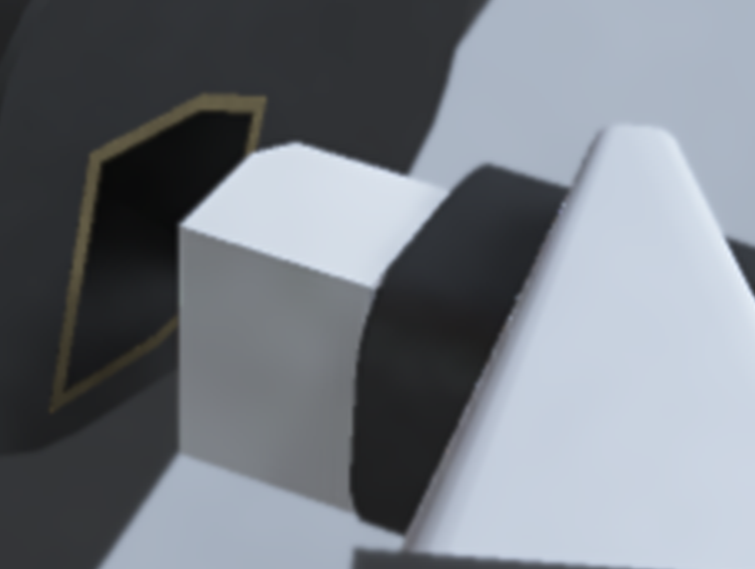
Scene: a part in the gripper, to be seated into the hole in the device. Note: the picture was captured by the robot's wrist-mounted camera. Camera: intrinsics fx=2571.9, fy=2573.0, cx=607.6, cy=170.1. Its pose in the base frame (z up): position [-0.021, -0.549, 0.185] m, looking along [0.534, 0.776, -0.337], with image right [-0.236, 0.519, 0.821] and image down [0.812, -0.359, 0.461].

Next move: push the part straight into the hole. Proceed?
Not yet. Tilt the part's rear end 12.5° toward the bottom of the picture and 3.1° to the near side, pivoting on its tip. Roll it 3.7° clockwise, as seen from its rear end. Then push it straight in.
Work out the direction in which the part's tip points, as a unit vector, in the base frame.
[0.13, -0.18, -0.97]
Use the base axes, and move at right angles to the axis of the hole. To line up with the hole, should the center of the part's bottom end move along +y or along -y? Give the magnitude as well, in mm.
0.2 mm +y
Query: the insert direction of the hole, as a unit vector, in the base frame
[0.00, 0.00, -1.00]
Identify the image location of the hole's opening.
[162, 233]
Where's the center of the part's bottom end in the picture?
[234, 278]
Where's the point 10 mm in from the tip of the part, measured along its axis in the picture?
[383, 327]
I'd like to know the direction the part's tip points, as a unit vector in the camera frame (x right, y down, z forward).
[-0.93, -0.28, 0.26]
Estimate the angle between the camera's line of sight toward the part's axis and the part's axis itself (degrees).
68.1
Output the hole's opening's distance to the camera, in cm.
16.1 cm
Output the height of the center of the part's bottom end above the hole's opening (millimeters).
5.9
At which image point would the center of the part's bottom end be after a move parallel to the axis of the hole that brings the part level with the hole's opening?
[160, 233]
